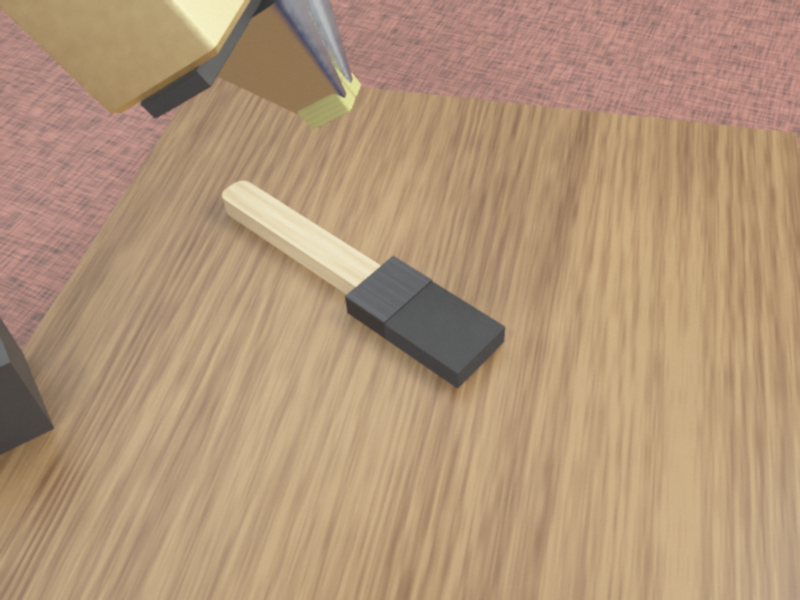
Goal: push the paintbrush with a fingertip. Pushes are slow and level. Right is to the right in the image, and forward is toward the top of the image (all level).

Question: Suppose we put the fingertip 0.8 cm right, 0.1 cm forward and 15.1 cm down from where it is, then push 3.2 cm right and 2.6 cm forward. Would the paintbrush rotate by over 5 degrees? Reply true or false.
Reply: true
